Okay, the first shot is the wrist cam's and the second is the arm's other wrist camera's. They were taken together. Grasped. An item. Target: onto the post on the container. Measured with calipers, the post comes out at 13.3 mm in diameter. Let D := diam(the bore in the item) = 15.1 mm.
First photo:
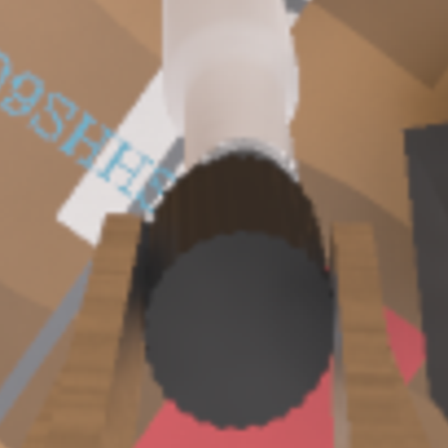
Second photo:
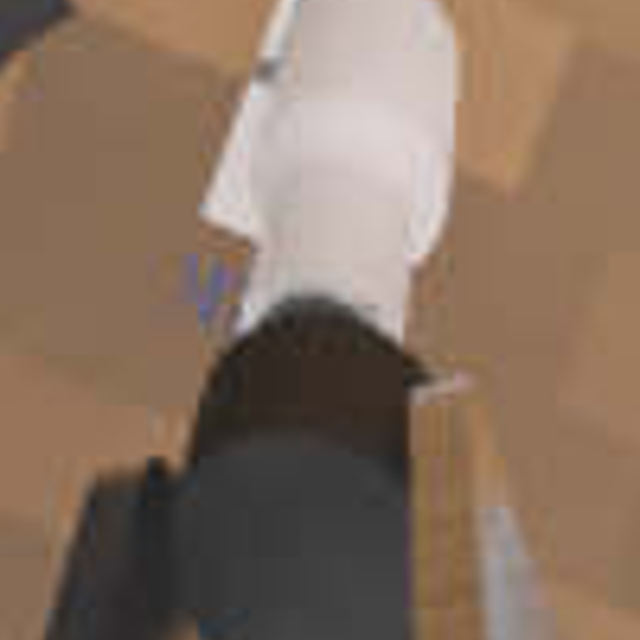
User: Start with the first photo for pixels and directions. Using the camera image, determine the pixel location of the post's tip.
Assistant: [243, 196]

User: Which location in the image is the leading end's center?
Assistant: [233, 243]

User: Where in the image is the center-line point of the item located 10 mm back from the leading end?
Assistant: [239, 316]

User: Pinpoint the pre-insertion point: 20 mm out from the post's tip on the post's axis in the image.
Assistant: [259, 337]

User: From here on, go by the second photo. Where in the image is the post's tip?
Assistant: [316, 358]

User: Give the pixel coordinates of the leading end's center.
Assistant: [324, 430]

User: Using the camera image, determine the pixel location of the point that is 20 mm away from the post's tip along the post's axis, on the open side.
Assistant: [275, 577]

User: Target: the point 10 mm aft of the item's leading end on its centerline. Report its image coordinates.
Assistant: [306, 544]

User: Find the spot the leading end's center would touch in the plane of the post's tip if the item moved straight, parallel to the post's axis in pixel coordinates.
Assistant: [337, 356]

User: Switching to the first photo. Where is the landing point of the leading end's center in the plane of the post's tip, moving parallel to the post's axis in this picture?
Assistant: [228, 196]

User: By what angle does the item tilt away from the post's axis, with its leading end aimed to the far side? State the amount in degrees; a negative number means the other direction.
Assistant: 0.0

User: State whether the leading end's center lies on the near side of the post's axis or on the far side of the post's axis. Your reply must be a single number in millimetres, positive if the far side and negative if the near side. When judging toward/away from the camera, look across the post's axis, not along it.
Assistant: 0

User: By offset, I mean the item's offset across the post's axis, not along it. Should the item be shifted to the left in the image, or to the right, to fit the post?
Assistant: It should be shifted to the right.
